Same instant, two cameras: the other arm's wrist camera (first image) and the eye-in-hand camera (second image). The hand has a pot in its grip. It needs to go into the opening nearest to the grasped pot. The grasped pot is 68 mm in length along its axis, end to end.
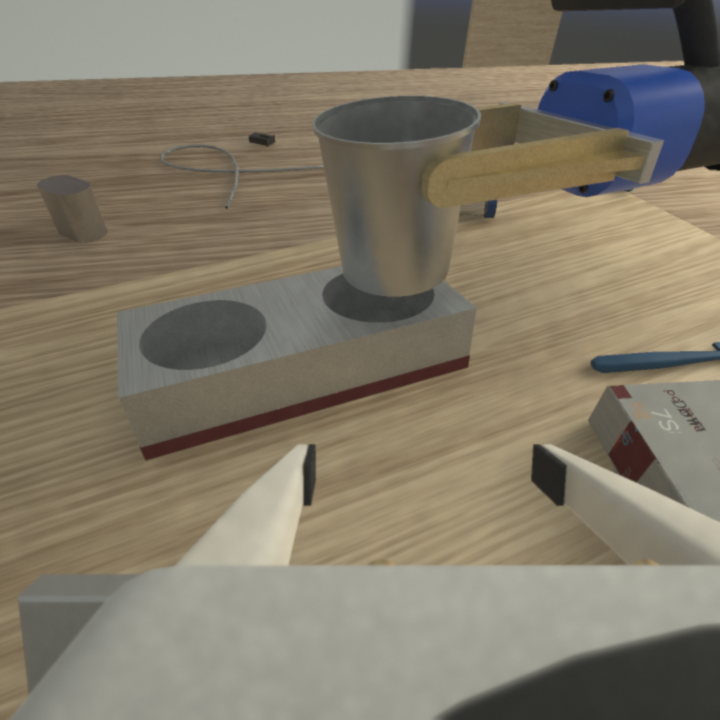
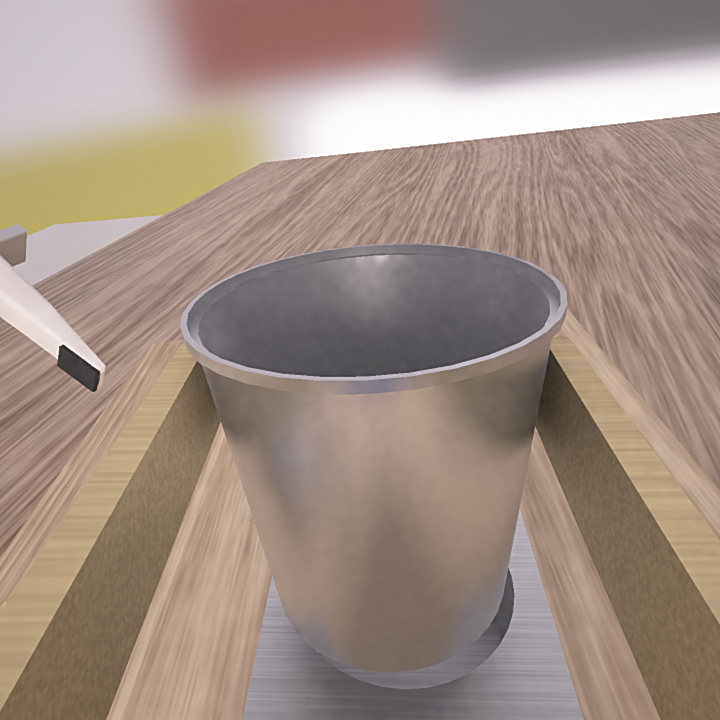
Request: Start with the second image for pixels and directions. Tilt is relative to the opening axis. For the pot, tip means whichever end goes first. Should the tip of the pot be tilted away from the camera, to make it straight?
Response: Yes

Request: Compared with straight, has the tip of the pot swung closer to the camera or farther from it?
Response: closer

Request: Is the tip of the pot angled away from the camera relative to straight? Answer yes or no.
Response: no

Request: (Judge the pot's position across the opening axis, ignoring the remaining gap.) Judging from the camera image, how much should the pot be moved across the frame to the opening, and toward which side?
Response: 2.8 mm toward the right

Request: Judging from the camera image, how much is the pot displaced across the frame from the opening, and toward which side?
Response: 2.8 mm toward the left

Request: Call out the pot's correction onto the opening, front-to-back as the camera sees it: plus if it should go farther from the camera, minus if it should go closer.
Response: +8.1 mm

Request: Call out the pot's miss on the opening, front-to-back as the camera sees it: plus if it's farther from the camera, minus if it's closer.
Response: -8.1 mm

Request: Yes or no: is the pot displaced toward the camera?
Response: Yes

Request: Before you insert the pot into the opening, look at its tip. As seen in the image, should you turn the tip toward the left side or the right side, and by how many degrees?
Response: The left side, 3 degrees

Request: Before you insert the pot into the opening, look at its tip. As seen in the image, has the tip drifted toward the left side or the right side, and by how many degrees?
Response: The right side, 3 degrees
